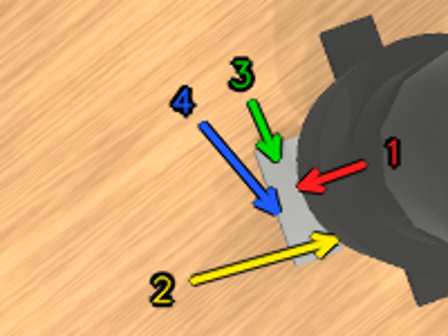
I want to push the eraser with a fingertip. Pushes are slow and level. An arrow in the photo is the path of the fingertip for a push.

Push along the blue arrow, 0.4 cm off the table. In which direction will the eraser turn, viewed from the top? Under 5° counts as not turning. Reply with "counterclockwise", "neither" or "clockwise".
neither
